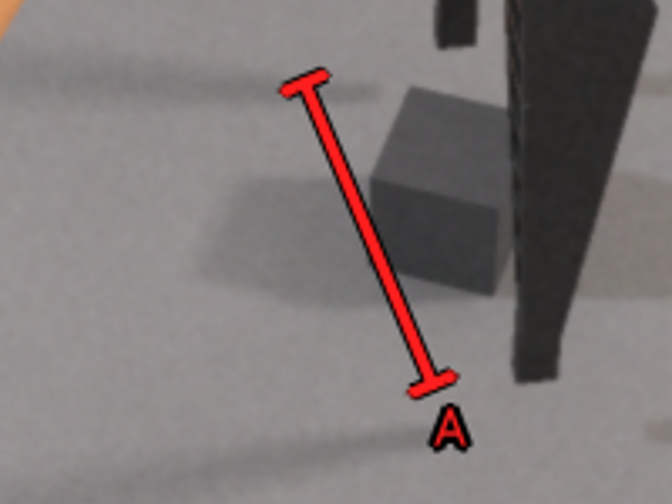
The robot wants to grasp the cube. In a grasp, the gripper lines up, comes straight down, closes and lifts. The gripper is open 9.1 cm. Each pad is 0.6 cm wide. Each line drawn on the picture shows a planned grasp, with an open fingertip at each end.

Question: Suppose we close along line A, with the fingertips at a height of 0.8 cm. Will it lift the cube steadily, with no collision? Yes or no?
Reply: No
